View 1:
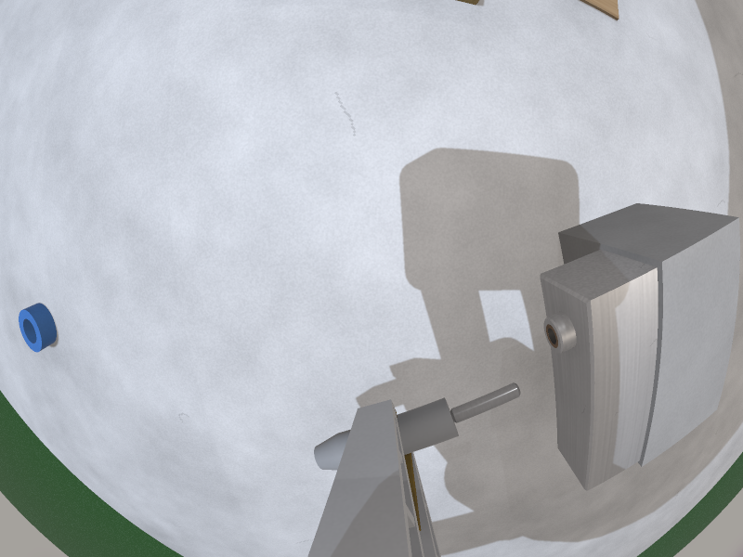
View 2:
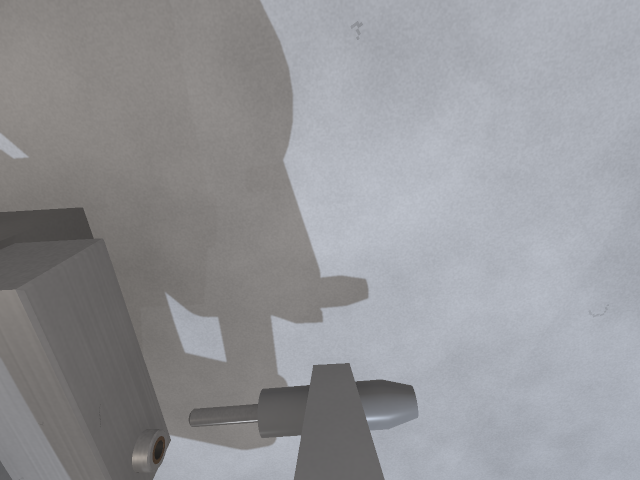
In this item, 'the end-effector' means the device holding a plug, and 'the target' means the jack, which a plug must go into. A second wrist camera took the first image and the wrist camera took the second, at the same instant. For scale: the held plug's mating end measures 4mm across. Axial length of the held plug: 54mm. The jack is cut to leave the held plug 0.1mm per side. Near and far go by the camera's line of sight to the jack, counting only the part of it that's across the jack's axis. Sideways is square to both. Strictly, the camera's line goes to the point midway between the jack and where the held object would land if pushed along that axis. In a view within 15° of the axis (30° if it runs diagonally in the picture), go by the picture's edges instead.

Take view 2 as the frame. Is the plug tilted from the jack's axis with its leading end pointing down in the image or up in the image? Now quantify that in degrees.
2 degrees down

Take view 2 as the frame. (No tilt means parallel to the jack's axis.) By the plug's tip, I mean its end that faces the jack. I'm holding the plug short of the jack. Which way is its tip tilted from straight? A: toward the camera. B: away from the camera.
B

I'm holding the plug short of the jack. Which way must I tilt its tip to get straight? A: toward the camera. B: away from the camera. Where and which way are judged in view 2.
A

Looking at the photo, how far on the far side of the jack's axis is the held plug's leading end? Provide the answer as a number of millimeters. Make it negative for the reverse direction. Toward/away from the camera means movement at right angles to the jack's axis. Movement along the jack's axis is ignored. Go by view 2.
-8.7

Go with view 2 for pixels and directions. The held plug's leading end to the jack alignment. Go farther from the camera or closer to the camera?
farther
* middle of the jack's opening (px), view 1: (552, 336)
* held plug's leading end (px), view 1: (518, 388)
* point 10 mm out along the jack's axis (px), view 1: (515, 351)
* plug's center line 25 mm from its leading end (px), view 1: (425, 426)
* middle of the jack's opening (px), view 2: (158, 449)
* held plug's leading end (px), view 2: (191, 418)
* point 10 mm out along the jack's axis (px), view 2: (196, 448)
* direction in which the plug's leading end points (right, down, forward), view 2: [-0.99, 0.11, 0.06]
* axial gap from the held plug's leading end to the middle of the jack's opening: 10.9 mm
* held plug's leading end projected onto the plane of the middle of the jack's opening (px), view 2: (147, 419)
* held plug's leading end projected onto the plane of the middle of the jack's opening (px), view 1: (556, 372)

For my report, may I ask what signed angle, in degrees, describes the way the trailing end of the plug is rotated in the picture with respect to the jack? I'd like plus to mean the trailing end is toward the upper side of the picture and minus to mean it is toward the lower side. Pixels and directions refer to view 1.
-2°

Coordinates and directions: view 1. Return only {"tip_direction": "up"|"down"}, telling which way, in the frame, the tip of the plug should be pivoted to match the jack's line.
{"tip_direction": "down"}
